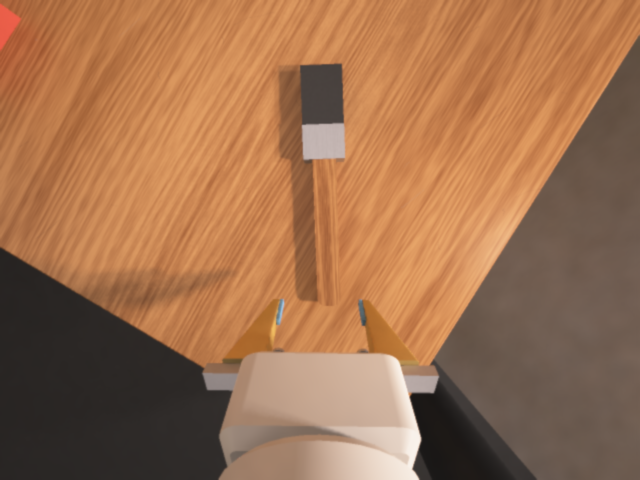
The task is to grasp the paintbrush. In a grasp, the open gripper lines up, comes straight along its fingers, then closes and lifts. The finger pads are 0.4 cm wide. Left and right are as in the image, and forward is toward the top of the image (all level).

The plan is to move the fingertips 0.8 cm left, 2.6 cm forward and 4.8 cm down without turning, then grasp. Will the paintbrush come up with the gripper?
No

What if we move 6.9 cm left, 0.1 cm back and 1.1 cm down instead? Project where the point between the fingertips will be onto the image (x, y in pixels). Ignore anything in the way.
(213, 298)

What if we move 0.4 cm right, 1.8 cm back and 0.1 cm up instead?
(327, 330)
